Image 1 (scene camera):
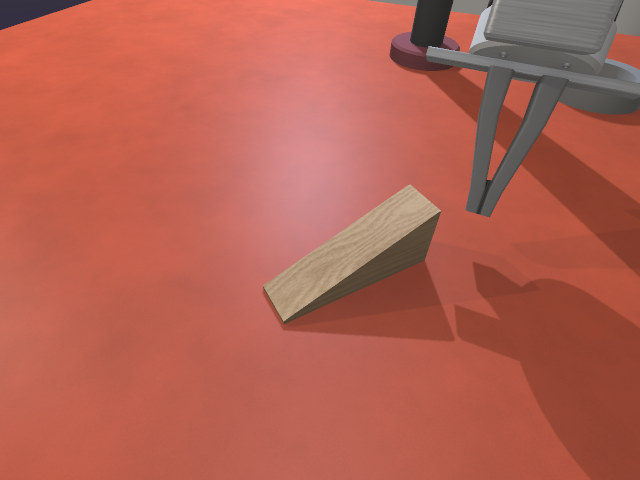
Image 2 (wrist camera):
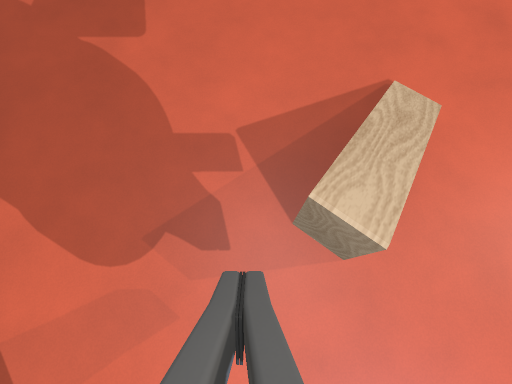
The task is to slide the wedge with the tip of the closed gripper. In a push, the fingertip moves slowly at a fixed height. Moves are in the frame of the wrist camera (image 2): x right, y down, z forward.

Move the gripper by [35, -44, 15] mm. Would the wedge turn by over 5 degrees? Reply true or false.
true

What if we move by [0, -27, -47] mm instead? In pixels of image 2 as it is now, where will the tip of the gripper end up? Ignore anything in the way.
[230, 243]

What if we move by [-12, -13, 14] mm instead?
[215, 247]

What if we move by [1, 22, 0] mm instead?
[246, 353]
